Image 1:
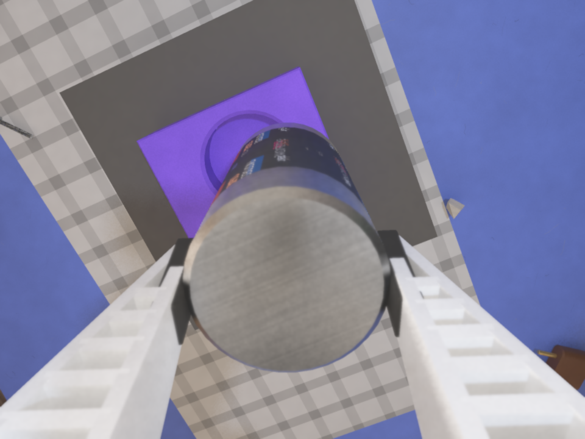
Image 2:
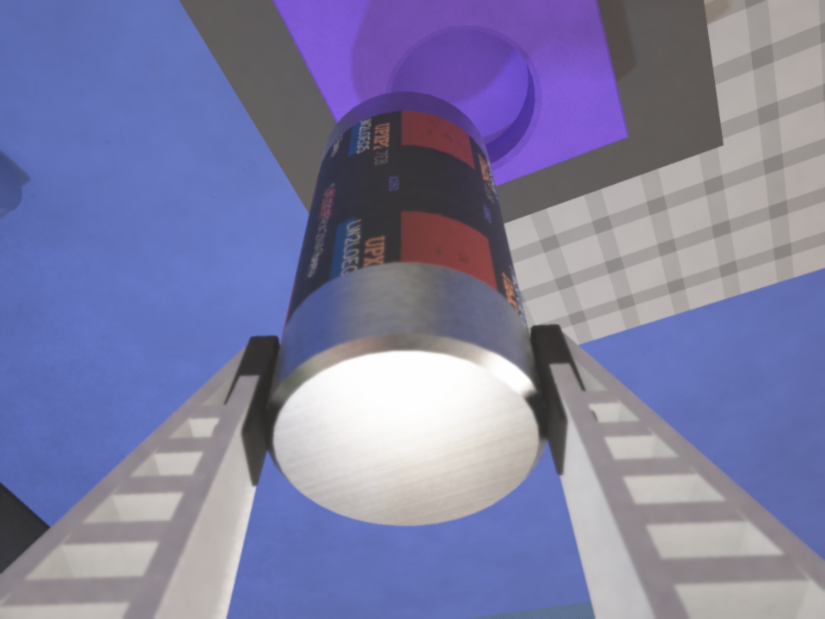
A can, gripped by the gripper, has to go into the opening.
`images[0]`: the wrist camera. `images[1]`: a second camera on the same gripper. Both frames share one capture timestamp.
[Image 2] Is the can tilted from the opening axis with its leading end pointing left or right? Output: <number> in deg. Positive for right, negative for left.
0
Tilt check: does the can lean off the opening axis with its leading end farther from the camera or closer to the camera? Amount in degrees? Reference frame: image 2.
Farther, 1°
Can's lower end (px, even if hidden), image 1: x=288, y=177
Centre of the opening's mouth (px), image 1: x=251, y=162
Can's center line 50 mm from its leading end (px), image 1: x=287, y=214
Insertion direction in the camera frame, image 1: [0.00, -0.32, 0.95]
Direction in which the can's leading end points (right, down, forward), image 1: [0.00, -0.33, 0.94]
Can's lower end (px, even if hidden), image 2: x=405, y=171
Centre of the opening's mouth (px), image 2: x=462, y=107
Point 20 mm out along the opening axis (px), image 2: x=466, y=132
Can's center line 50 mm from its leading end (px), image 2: x=405, y=267
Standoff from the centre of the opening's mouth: 42.8 mm
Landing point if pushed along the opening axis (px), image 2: x=405, y=113
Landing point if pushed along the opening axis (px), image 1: x=288, y=158
